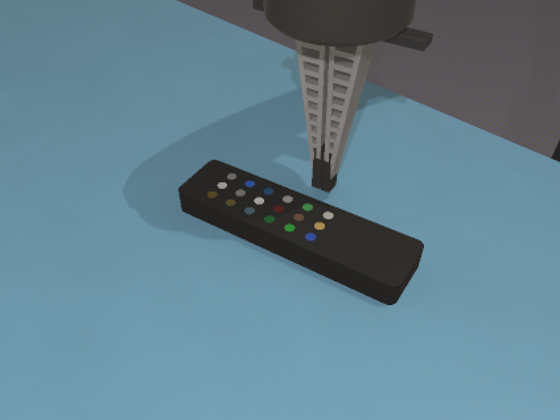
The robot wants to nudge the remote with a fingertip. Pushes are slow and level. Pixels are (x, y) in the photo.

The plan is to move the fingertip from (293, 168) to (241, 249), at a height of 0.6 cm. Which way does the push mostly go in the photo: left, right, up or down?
down

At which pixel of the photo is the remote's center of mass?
(293, 225)

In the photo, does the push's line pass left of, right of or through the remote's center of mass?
Left of it

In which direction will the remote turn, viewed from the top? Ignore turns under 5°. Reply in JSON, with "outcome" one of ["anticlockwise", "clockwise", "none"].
{"outcome": "anticlockwise"}
